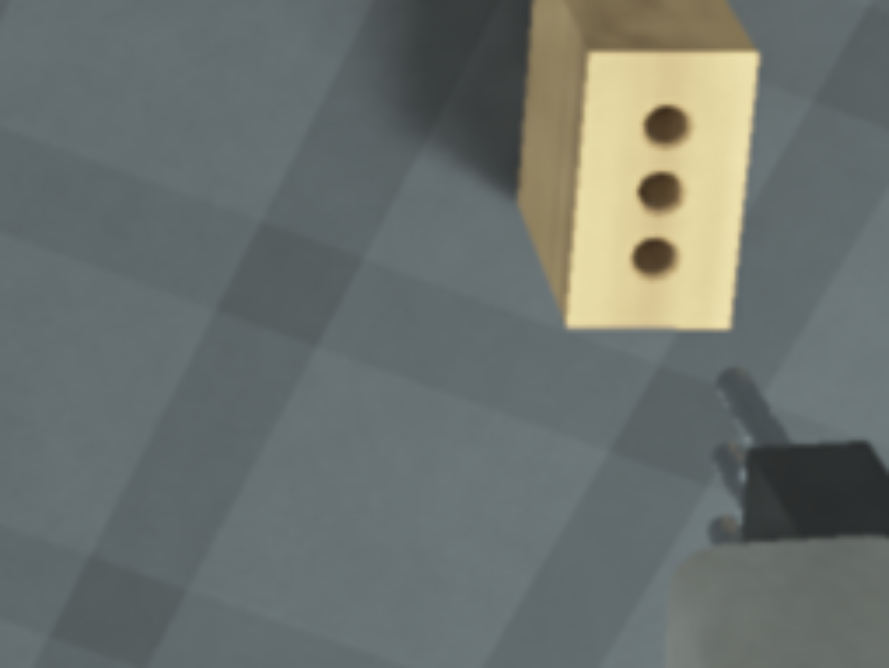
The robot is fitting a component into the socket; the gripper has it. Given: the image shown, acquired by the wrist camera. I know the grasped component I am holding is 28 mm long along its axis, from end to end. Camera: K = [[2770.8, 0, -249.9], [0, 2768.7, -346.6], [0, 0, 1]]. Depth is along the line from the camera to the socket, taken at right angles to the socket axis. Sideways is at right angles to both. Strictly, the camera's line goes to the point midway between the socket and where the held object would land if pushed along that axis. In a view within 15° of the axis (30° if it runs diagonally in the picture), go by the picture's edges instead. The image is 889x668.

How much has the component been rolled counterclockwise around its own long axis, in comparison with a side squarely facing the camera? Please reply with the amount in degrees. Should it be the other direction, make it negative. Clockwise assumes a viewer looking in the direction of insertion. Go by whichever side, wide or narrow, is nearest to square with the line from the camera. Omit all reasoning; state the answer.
-28
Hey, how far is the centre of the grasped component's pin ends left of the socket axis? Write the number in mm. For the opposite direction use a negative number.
2.2
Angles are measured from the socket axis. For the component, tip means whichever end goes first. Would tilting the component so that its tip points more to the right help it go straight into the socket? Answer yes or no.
yes
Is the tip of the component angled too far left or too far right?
Too far left
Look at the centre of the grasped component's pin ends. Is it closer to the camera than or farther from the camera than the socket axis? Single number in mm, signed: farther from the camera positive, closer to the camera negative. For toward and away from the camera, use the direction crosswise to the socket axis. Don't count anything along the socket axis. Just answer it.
0.5
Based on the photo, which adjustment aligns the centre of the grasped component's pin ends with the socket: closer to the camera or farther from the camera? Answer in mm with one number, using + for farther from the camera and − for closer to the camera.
-0.5
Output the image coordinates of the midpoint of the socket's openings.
[660, 193]
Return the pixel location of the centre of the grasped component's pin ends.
[728, 456]
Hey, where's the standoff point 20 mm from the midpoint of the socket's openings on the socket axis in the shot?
[789, 454]
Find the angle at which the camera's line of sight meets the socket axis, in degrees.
33 degrees
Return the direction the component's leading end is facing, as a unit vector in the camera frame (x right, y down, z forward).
[-0.02, -0.32, 0.95]
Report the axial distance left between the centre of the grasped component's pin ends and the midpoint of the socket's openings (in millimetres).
18.3 mm
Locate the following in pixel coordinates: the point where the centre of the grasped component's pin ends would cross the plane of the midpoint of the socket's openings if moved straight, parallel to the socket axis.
[619, 218]
